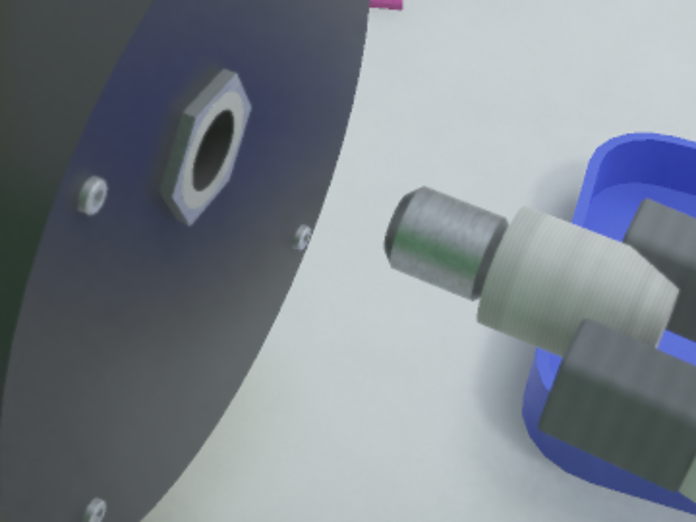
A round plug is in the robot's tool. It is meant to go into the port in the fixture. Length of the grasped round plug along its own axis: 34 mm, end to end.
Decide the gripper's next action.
It's lined up and straight, so guide it straight in.
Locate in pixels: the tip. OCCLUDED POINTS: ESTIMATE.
[396, 222]
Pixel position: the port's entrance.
[213, 150]
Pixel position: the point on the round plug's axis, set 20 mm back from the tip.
[548, 282]
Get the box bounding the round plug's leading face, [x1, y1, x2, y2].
[383, 193, 409, 251]
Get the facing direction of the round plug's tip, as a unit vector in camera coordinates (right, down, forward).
[-0.89, -0.35, 0.28]
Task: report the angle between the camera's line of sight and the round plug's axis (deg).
77.6
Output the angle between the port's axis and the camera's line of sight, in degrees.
70.1
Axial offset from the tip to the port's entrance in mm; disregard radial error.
26 mm
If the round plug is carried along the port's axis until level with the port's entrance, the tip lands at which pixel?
[213, 150]
